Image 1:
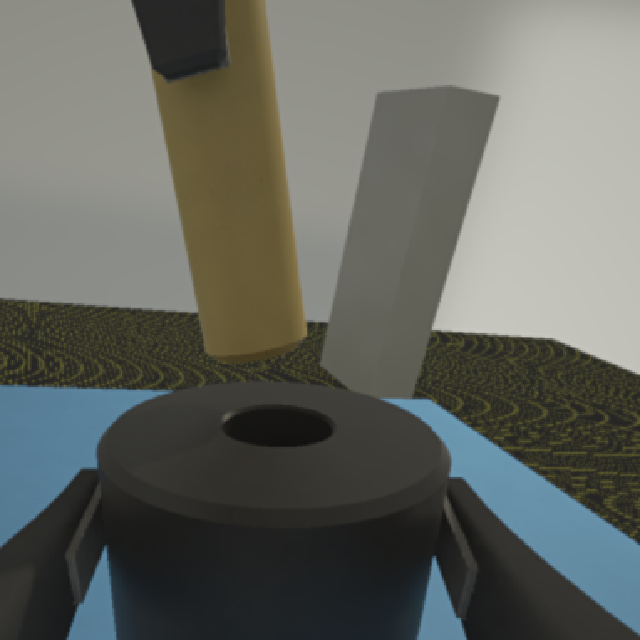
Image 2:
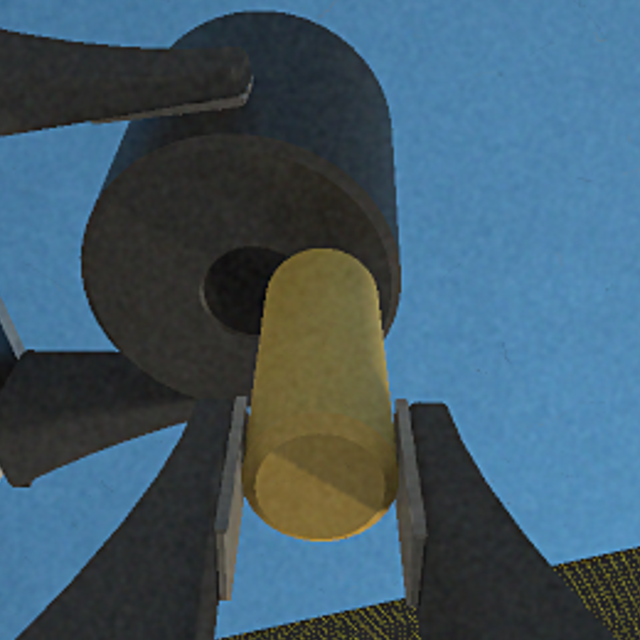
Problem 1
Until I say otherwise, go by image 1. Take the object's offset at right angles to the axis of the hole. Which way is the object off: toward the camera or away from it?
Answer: Away from the camera, 14.7 mm.
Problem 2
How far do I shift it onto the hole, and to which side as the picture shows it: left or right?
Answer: 4.5 mm to the right
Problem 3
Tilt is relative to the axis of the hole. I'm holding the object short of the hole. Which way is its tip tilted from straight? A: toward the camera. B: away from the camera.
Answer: A
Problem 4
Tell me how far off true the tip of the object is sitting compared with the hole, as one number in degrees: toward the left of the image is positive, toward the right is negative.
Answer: -11°
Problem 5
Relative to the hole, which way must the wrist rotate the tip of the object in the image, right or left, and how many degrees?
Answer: Left, 11 degrees
